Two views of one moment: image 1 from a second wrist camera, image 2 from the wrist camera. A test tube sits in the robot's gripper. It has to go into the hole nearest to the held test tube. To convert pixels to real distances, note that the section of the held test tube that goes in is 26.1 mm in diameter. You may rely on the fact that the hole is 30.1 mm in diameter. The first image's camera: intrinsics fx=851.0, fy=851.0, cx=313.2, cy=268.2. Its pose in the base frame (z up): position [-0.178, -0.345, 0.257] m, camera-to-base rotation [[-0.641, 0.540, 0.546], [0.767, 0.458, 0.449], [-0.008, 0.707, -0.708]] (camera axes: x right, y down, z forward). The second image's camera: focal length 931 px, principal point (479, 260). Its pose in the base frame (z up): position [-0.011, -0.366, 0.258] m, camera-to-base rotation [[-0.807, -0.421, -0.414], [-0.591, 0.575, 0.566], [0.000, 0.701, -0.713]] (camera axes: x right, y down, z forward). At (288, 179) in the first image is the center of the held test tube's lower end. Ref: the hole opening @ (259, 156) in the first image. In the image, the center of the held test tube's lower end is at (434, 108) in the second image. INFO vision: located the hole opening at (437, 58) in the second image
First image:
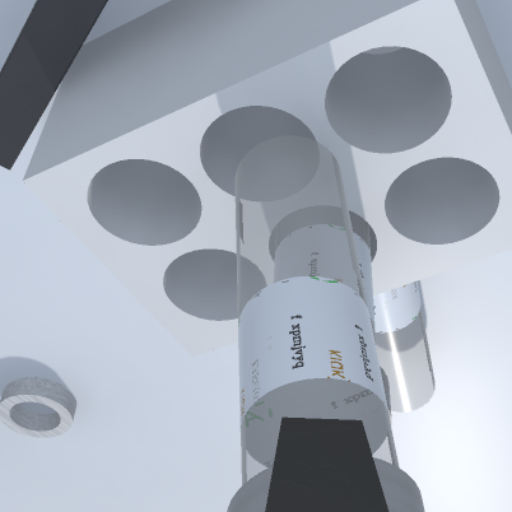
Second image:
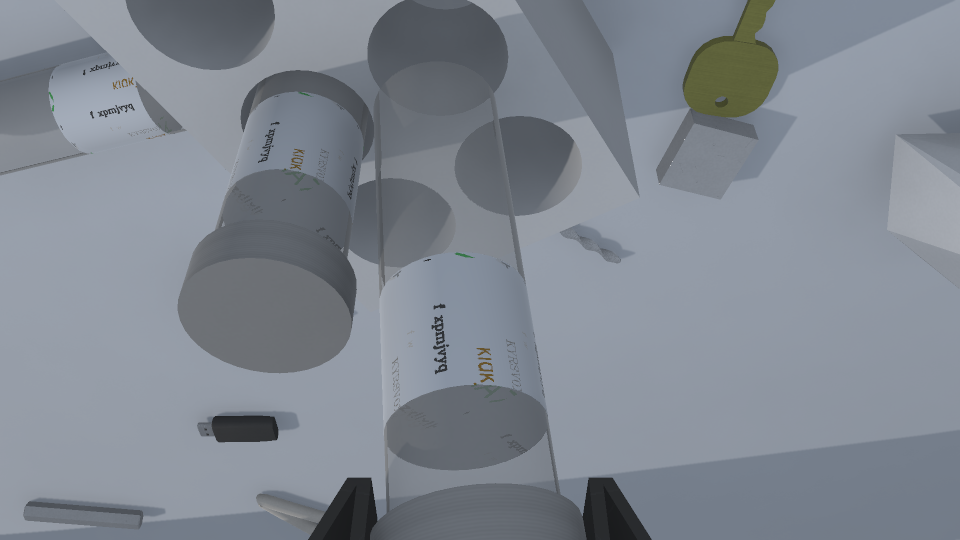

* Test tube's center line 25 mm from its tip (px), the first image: (295, 242)
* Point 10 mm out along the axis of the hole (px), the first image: (257, 181)
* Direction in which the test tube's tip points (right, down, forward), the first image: [-0.08, -0.64, 0.77]
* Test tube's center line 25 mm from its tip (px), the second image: (443, 191)
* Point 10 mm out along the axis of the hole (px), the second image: (436, 84)
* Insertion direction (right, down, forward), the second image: [0.00, -0.70, 0.71]
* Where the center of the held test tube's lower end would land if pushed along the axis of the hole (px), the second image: (436, 87)
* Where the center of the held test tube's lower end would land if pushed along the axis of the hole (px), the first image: (289, 159)

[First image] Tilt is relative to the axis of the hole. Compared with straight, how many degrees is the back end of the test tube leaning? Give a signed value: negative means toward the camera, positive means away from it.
-6°

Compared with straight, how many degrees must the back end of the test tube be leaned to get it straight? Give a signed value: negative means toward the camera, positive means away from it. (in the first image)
+6°

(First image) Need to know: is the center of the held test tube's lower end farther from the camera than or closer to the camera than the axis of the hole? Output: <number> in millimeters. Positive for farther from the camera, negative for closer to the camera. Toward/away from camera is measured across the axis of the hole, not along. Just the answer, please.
0.5

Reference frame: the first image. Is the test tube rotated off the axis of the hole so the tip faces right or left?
Left

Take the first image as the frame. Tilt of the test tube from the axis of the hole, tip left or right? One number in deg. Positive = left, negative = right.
5
